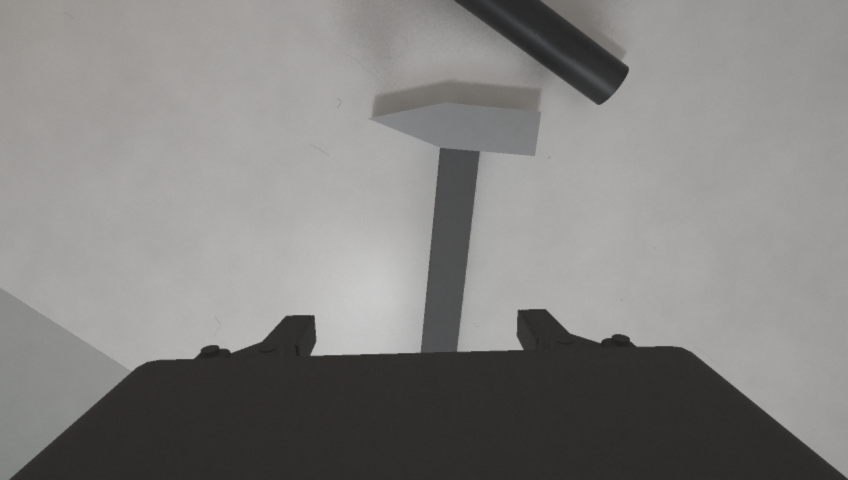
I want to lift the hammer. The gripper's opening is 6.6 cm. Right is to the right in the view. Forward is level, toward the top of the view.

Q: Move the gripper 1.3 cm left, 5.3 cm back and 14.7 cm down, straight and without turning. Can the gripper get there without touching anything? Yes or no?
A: Yes

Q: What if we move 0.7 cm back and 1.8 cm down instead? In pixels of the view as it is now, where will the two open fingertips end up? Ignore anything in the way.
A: [326, 325] and [505, 320]

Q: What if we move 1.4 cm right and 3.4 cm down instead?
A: [368, 292] and [533, 288]
